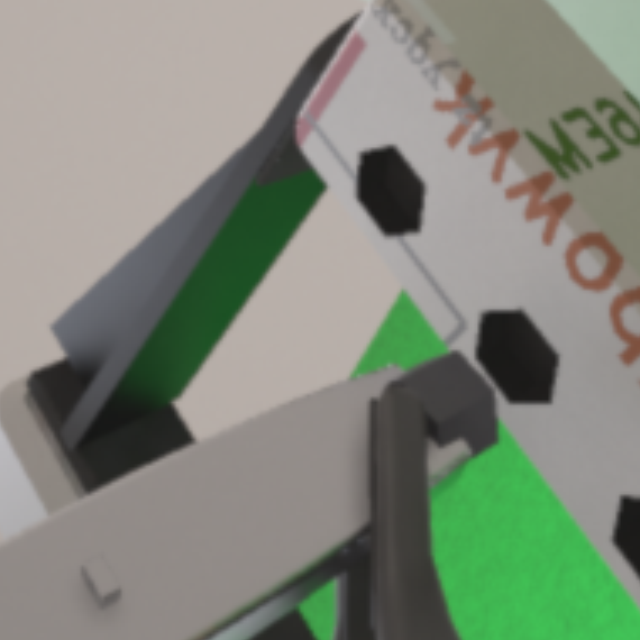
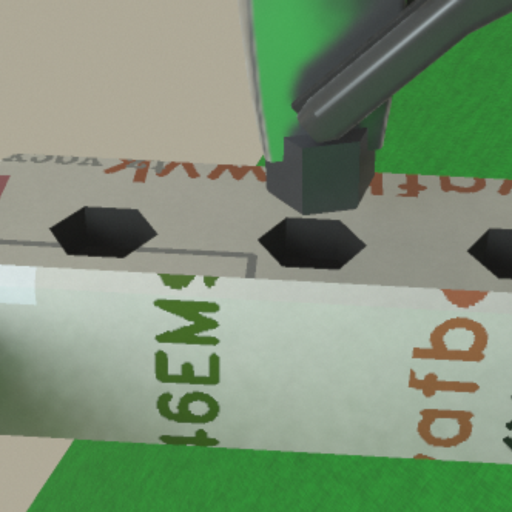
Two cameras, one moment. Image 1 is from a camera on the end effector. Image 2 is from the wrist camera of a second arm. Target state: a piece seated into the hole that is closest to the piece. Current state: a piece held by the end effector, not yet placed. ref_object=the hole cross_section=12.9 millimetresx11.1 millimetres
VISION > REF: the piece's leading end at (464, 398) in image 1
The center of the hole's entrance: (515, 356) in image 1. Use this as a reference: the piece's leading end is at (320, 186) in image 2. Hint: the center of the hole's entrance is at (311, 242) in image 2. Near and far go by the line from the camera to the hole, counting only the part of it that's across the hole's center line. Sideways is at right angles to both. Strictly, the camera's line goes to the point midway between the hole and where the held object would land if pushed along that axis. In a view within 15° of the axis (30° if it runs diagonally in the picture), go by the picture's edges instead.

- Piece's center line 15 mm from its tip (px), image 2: (320, 64)

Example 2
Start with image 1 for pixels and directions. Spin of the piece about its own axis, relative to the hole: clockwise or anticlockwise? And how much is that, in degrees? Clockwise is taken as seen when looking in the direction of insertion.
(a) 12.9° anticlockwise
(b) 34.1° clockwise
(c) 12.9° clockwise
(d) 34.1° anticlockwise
a

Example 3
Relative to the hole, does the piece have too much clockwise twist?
No.
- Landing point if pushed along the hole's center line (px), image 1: (510, 369)
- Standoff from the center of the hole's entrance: 8.4 mm

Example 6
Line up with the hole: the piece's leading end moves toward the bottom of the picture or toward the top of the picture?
Up

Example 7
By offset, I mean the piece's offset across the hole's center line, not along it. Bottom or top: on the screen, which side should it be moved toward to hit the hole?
top
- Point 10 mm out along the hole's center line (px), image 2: (316, 165)
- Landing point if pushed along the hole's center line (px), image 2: (316, 251)
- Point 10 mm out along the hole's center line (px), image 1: (459, 392)
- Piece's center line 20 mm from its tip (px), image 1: (320, 480)

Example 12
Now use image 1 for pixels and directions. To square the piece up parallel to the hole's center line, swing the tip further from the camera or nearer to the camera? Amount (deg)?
6.0° further

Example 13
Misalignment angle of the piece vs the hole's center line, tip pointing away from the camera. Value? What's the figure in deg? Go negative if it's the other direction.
-6.0
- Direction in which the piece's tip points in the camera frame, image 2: [0.02, 0.72, 0.69]

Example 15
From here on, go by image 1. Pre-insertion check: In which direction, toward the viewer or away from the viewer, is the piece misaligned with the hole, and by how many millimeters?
Away from the viewer, 1.7 mm

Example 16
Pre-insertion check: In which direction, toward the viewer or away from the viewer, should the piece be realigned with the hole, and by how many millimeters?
Toward the viewer, 1.7 mm
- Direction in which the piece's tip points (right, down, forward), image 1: [0.78, -0.23, 0.59]

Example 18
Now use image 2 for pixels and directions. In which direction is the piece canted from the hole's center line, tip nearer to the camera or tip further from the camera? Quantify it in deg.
5.7° further

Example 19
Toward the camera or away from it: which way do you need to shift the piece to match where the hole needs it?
Away

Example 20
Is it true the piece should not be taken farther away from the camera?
No
